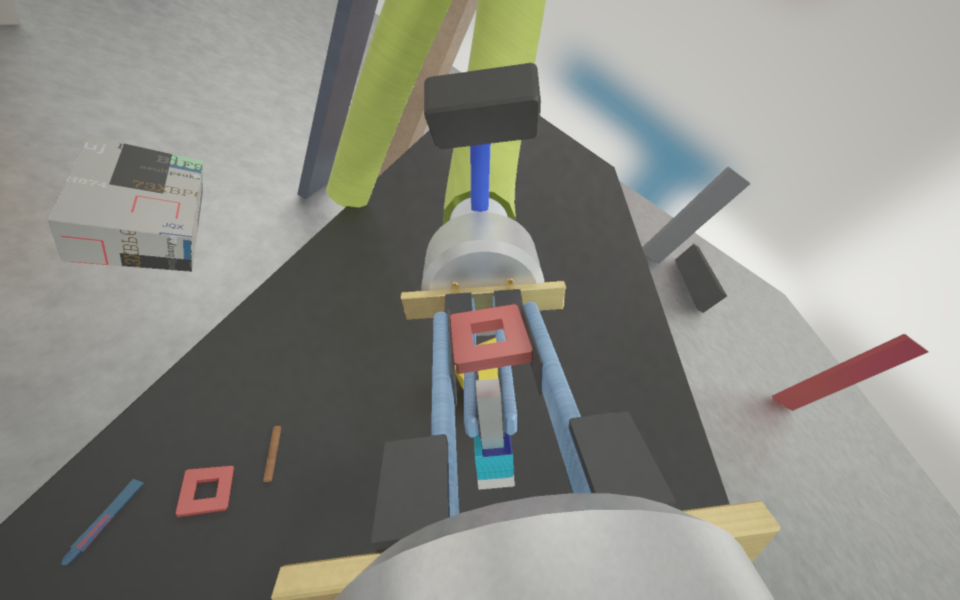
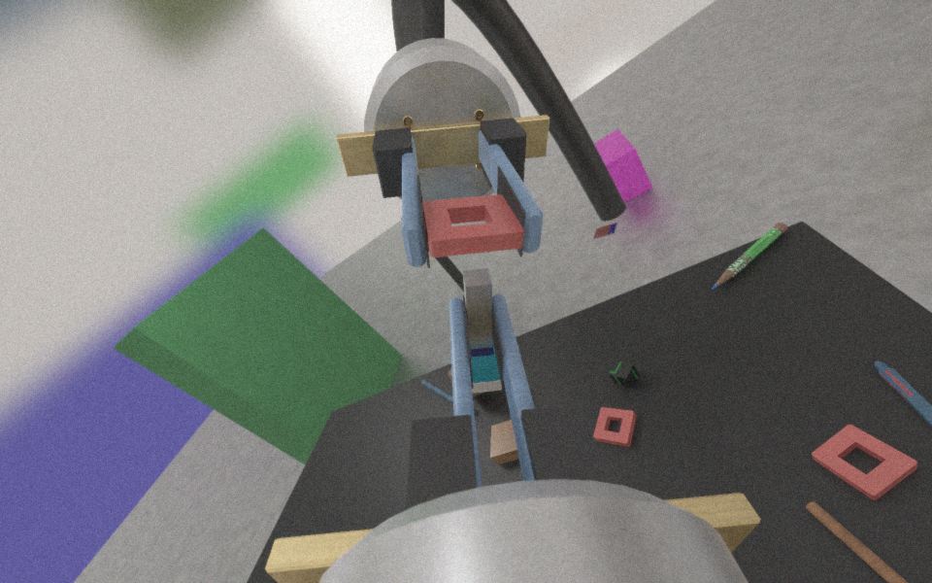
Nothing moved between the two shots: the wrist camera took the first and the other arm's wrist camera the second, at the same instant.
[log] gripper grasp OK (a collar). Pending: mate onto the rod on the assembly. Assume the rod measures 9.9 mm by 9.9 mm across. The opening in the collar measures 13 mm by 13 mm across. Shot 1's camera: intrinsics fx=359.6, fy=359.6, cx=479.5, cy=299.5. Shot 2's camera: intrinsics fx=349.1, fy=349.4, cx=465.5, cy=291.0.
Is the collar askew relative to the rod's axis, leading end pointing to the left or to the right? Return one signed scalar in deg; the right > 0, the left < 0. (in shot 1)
1.9
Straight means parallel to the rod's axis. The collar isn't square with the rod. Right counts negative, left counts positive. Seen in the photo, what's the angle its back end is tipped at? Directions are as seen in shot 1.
1.9°
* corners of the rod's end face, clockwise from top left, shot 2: [462, 270], [488, 268], [491, 284], [465, 286]
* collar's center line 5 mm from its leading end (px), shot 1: [488, 333]
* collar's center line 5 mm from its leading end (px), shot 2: [469, 217]
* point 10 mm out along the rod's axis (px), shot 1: [486, 371]
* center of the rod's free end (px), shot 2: [477, 277]
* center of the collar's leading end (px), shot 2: [469, 231]
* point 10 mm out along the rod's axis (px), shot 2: [476, 255]
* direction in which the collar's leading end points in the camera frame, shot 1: [0.10, 0.79, 0.60]
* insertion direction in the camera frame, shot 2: [0.05, 0.76, 0.65]
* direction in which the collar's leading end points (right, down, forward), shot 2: [0.02, 0.79, 0.61]
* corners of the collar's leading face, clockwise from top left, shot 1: [452, 325], [517, 314], [533, 362], [457, 375]
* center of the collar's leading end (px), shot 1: [489, 342]
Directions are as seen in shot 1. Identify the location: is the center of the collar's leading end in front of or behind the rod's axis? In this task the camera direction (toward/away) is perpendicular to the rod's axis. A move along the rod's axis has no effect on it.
behind
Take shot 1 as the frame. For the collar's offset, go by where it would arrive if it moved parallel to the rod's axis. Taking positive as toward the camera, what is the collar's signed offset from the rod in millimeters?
-3.5 mm
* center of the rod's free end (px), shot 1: [488, 388]
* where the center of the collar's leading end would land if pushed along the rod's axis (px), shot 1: [492, 381]
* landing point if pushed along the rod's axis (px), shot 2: [472, 283]
